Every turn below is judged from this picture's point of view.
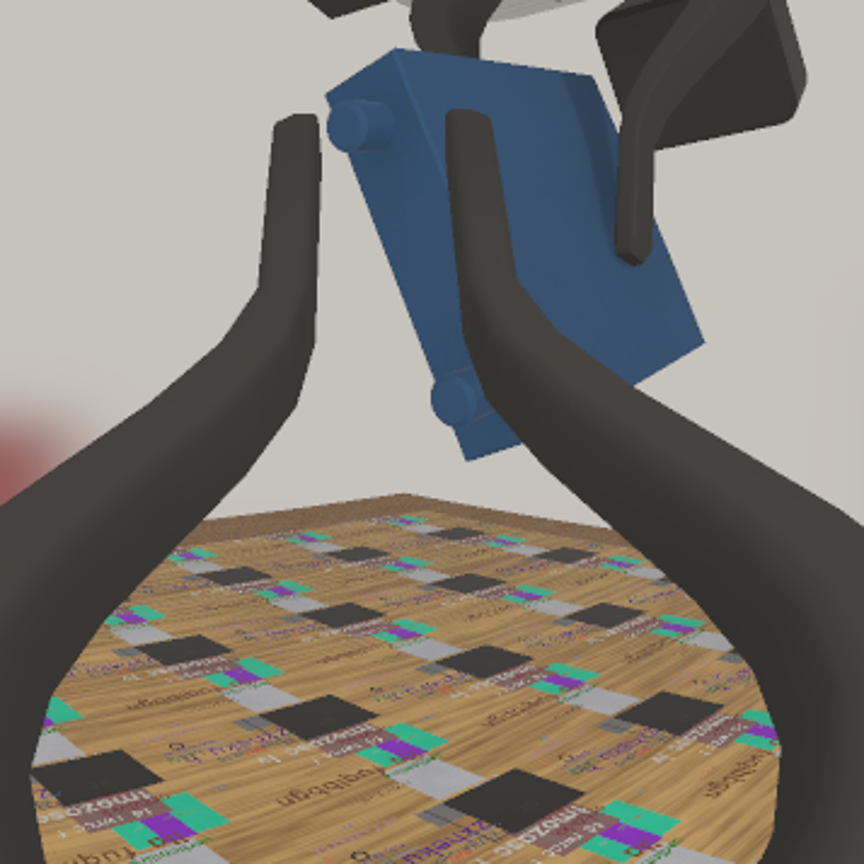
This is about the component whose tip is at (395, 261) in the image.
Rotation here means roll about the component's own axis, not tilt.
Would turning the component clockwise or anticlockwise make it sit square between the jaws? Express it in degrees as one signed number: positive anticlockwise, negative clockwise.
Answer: -15.7
